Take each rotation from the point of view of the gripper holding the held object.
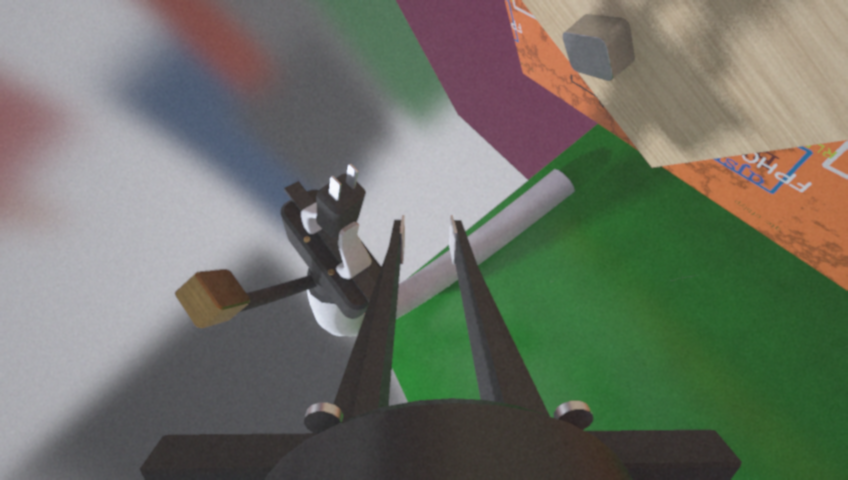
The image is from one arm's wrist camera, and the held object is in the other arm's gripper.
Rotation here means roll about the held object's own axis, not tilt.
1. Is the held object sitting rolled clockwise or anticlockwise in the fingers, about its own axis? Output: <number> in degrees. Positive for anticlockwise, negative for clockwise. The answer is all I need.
-8
